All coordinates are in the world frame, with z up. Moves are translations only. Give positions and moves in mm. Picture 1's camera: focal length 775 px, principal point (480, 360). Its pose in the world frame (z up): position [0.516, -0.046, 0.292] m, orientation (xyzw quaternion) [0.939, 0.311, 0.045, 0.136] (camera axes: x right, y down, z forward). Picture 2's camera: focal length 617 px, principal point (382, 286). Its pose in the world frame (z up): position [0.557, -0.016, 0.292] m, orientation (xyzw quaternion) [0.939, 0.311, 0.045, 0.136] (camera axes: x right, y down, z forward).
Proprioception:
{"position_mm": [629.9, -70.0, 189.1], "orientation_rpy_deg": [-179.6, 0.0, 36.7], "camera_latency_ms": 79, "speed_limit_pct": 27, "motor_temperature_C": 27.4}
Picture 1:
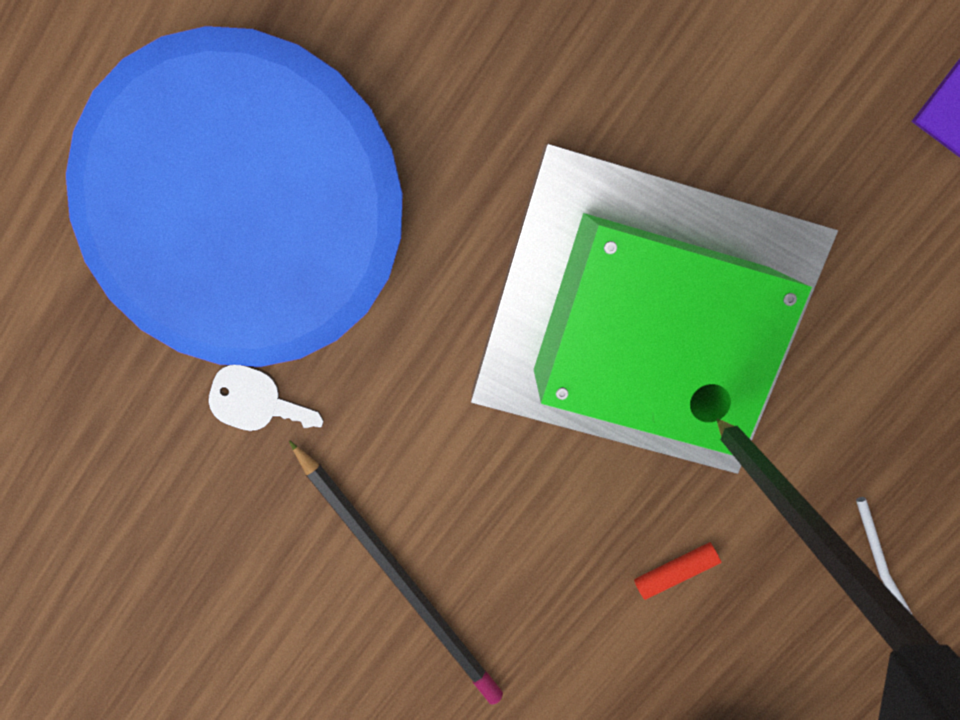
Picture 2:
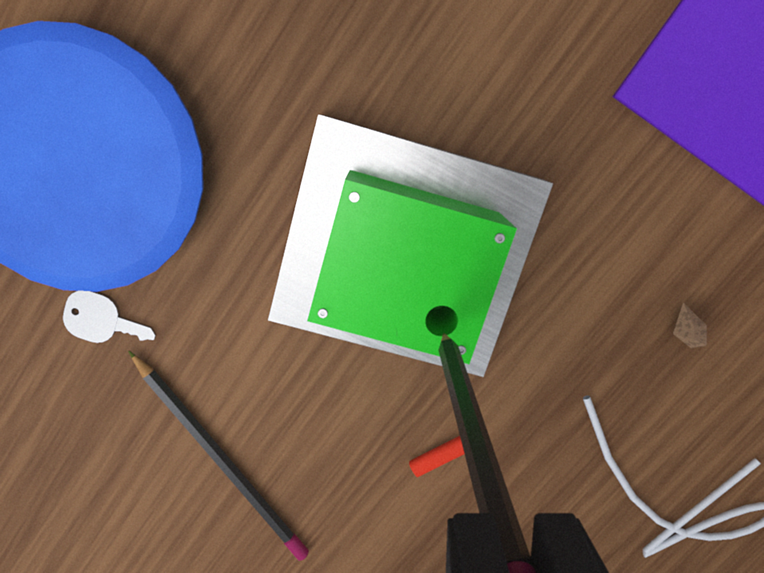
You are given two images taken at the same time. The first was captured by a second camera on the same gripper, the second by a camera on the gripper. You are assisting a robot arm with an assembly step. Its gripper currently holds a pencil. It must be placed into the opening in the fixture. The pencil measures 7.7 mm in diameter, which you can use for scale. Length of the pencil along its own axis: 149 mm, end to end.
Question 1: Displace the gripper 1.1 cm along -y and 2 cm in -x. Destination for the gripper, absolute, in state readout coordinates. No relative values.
[609.9, -81.0, 189.1]
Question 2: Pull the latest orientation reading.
[-179.6, 0.0, 36.7]
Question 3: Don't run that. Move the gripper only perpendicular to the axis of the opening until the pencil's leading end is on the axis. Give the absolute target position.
[628.0, -68.0, 189.1]
